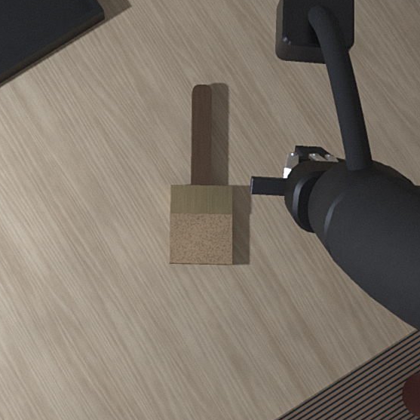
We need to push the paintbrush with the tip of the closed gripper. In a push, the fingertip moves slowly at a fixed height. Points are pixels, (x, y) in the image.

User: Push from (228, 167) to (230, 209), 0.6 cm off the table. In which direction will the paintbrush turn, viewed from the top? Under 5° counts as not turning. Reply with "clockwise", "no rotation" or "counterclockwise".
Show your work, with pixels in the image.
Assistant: In the image, it goes mostly down.
The center of mass is at (200, 193).
The push's line passes right of the center of mass.
Pushing down, right of the center of mass, turns it clockwise.
Answer: clockwise
